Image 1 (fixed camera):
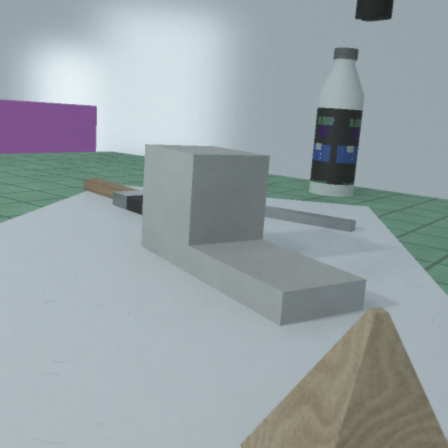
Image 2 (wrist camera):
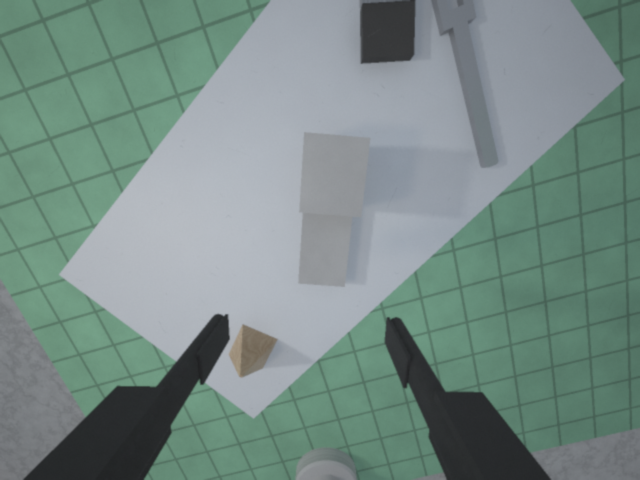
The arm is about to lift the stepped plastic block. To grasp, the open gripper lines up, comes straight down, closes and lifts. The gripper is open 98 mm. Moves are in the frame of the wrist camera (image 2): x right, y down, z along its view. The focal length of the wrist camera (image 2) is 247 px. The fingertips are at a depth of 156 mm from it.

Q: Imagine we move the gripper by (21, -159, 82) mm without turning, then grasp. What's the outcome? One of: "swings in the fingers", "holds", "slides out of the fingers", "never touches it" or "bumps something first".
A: slides out of the fingers

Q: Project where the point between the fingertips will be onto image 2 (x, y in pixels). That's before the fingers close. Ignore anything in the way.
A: (333, 132)
